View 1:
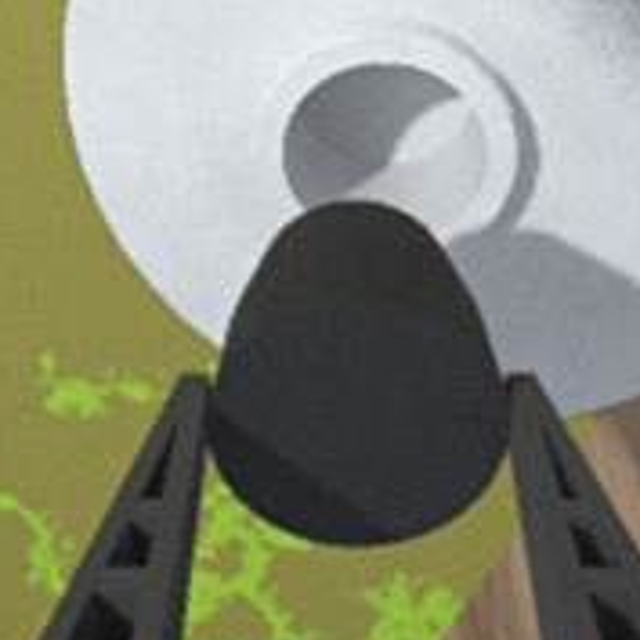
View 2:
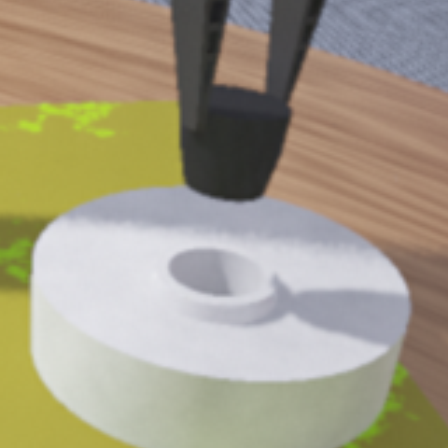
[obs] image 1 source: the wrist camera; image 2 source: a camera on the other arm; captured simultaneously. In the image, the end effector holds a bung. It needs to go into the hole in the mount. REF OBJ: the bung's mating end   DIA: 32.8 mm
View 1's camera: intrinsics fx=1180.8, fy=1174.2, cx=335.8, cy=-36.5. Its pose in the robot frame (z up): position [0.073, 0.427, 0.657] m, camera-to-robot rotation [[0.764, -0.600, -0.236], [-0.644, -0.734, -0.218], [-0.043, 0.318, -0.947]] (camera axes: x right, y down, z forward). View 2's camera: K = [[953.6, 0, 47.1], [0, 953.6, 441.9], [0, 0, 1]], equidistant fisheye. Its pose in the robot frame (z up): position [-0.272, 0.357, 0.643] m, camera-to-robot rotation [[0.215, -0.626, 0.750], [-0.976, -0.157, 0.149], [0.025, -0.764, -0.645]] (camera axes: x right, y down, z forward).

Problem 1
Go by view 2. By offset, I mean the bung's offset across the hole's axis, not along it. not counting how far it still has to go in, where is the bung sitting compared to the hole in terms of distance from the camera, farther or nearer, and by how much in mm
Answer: nearer, 4 mm
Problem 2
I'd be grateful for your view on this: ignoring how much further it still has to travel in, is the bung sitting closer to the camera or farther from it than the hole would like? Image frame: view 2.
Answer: closer
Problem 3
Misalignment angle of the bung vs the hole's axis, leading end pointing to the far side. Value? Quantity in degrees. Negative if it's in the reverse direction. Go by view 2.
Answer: -2
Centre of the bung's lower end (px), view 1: (354,284)
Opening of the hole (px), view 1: (384,156)
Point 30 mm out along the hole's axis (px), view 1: (383,257)
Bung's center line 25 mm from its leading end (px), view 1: (357,408)
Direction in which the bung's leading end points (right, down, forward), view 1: [0.00, -0.32, 0.95]
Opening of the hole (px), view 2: (216,271)
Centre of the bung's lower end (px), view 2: (224,185)
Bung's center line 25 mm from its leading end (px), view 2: (235,111)
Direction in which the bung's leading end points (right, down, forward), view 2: [-0.06, 0.78, 0.62]
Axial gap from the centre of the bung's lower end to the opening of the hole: 34 mm
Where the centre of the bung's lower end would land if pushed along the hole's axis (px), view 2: (212,276)
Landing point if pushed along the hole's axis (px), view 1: (360,165)
